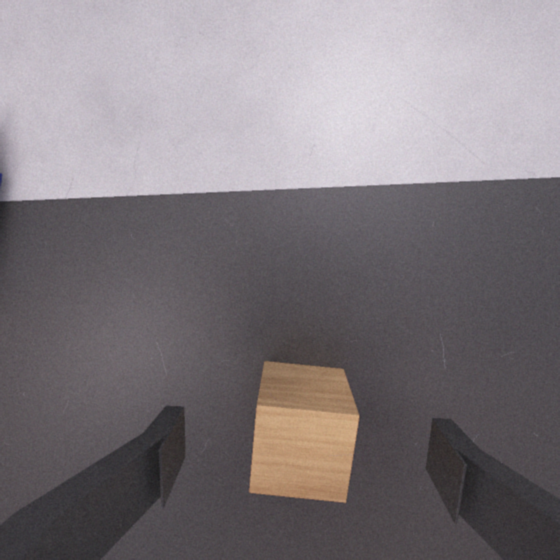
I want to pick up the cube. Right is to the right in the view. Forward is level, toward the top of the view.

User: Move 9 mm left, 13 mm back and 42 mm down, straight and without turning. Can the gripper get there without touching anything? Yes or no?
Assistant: Yes
